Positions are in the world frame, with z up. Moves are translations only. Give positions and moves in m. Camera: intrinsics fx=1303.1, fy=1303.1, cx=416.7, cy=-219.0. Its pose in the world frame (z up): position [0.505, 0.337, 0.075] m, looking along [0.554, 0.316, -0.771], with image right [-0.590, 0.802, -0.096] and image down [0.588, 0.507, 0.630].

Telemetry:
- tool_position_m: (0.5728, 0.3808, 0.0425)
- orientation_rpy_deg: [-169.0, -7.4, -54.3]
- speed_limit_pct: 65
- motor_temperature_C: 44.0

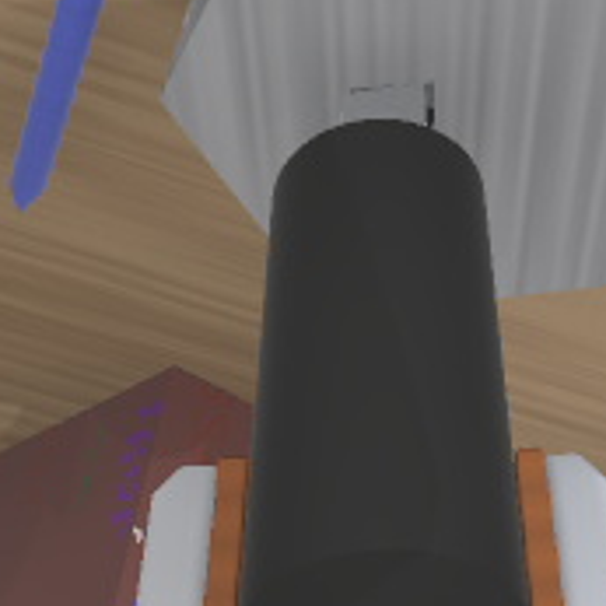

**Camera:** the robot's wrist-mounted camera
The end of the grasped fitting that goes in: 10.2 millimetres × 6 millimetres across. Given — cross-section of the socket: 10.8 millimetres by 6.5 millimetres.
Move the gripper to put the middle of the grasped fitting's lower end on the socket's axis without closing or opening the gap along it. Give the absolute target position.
(0.5731, 0.3822, 0.0425)
